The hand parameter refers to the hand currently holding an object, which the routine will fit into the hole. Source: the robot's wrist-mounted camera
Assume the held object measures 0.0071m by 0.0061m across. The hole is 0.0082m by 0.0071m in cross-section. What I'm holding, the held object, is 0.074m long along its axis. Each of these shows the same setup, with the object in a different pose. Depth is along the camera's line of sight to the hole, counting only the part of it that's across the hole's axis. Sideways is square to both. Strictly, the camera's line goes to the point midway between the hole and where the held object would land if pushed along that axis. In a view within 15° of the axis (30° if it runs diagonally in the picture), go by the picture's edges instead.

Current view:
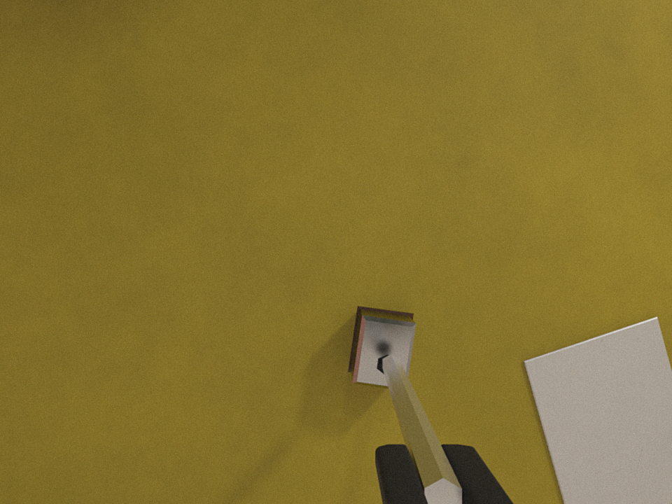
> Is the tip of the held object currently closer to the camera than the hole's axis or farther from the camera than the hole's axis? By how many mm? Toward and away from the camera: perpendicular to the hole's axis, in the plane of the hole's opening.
3 mm closer

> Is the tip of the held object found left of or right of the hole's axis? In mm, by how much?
2 mm right

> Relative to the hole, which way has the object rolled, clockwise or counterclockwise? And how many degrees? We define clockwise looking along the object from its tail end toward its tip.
8° counterclockwise

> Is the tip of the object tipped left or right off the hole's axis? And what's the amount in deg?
2° right

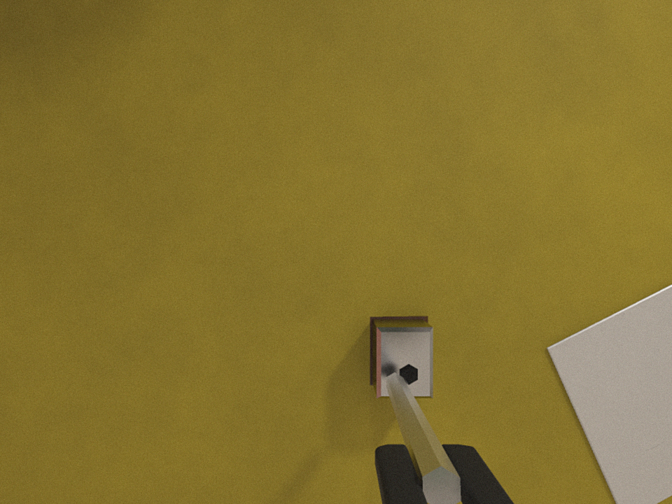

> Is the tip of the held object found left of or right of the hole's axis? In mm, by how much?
6 mm left

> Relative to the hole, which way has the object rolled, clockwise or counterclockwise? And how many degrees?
0°

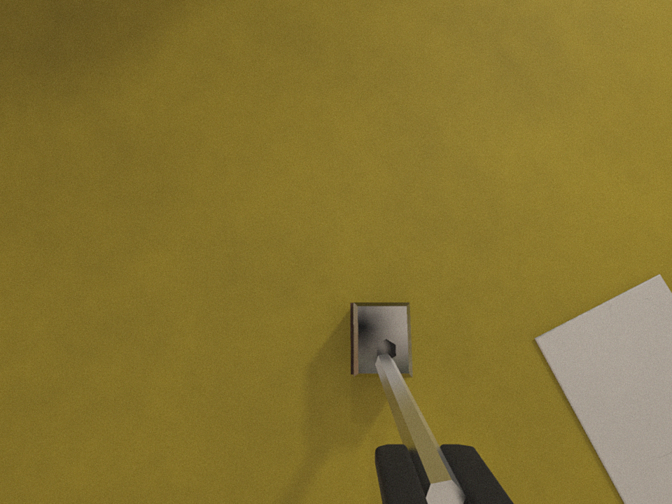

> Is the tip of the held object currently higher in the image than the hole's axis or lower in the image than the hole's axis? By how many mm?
4 mm lower

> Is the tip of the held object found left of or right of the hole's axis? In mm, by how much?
1 mm left

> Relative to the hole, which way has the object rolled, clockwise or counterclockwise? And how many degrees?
19° clockwise

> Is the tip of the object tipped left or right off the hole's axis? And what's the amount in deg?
2° left

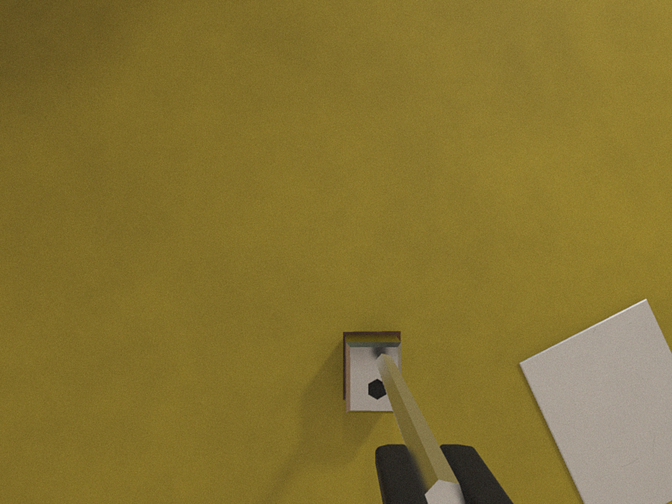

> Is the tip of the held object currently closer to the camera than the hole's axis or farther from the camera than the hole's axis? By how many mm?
11 mm closer

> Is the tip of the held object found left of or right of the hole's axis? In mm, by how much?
6 mm right

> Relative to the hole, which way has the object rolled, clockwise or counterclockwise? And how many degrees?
18° counterclockwise

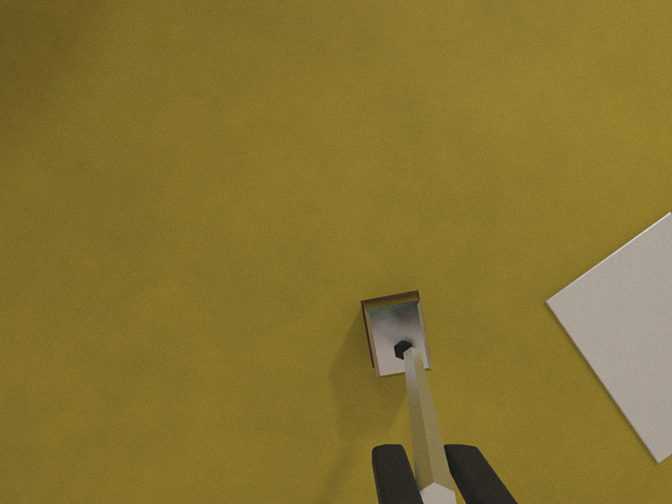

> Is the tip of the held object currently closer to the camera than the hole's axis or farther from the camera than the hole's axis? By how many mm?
1 mm farther

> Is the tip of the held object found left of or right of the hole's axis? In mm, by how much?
2 mm right

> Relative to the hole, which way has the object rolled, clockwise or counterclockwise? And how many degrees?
1° clockwise

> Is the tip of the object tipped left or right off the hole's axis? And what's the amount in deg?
6° right

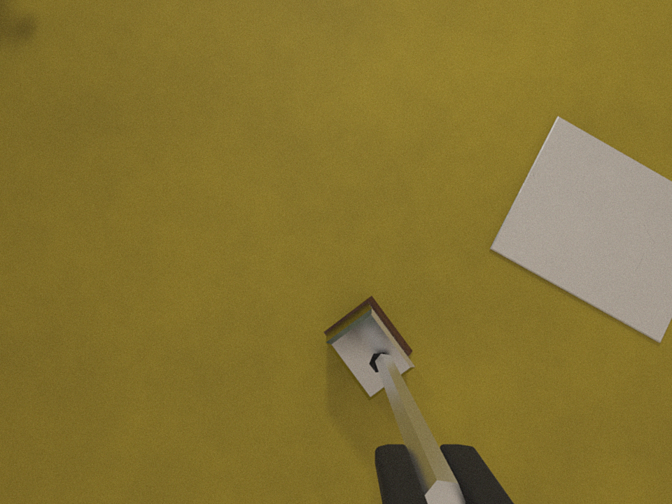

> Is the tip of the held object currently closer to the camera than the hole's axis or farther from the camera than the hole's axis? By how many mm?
0 mm

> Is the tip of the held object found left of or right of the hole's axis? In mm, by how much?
2 mm right

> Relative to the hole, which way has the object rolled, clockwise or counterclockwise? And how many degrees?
15° clockwise

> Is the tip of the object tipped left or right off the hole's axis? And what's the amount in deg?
0°
